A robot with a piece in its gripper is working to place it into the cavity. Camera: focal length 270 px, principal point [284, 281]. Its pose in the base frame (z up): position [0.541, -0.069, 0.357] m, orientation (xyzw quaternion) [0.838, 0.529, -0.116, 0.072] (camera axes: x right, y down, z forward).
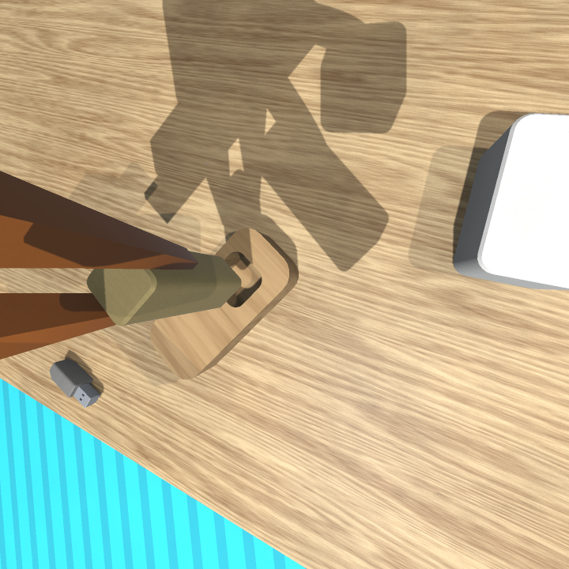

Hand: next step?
It's lined up and straight, so slide it straight in.
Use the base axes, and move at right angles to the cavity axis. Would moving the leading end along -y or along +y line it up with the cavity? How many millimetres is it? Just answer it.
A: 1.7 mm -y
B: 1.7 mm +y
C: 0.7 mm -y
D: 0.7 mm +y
B
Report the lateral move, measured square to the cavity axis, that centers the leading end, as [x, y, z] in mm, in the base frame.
[-0.7, 1.7, 0.0]
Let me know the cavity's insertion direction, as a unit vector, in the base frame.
[0.00, 0.00, -1.00]
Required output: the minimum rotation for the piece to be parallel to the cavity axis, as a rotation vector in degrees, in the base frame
[0, 0, 0]
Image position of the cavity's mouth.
[235, 279]
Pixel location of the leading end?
[218, 282]
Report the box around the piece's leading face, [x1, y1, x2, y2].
[196, 256, 242, 307]
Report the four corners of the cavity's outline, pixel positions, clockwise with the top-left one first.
[236, 246], [266, 279], [235, 312], [206, 279]
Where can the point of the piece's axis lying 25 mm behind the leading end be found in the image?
[182, 282]
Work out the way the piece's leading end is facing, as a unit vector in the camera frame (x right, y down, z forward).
[0.27, 0.00, 0.96]
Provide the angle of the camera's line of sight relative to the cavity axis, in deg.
26
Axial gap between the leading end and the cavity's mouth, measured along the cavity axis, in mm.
14.1 mm
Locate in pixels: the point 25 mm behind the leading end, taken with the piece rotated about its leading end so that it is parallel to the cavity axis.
[182, 282]
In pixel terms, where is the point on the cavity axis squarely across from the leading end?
[221, 279]
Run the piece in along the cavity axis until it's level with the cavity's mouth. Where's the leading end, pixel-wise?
[233, 282]
